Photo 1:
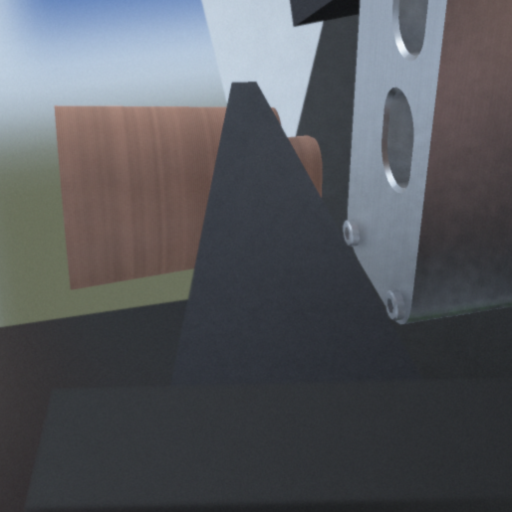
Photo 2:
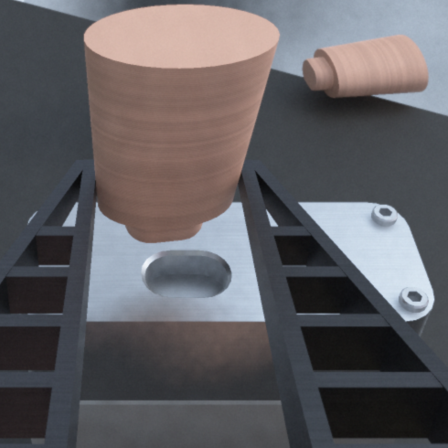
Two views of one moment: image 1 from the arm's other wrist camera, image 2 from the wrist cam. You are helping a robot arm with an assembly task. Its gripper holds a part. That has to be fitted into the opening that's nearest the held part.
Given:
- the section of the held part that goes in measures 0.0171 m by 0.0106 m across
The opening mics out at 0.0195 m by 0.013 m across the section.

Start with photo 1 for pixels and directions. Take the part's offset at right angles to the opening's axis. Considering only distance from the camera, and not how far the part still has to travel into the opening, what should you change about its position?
Move it closer to the camera

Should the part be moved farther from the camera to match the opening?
No

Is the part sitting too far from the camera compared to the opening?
Yes

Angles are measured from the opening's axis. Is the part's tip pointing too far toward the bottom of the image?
Yes

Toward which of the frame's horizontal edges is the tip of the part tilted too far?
Toward the bottom edge

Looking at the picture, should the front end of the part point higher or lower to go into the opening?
higher

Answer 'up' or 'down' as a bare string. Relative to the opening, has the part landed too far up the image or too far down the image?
down

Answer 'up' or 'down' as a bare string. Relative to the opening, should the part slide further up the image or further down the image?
up
